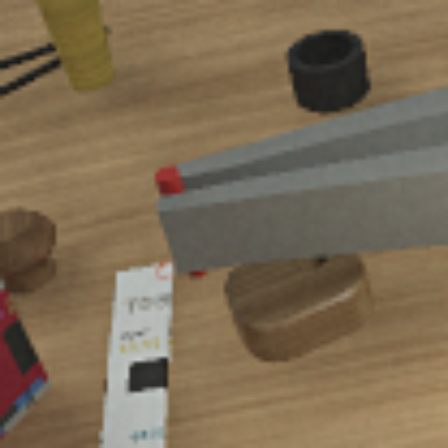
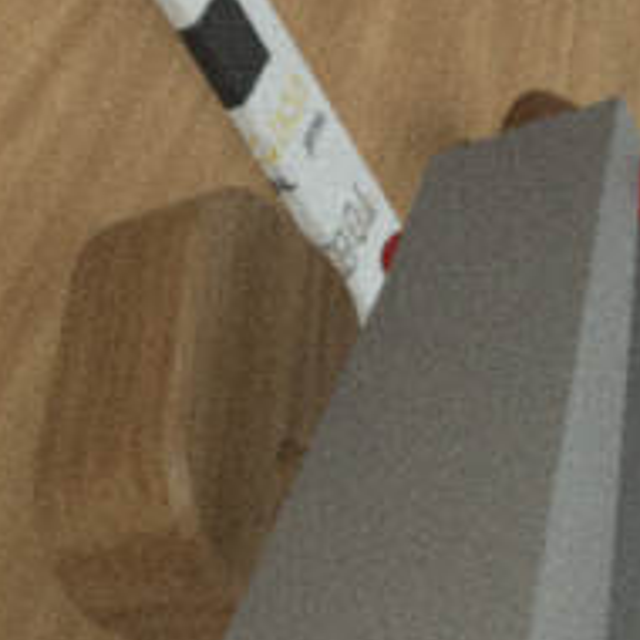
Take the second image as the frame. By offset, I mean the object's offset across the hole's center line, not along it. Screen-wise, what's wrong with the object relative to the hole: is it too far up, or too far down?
It's too far up on the screen.
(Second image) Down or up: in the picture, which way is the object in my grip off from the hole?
up
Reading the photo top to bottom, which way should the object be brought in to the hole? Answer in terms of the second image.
Toward the bottom
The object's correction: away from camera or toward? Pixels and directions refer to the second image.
Toward the camera.
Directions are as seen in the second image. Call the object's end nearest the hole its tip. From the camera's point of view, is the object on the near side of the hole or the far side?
The far side.
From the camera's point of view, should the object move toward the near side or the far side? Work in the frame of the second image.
Toward the near side.
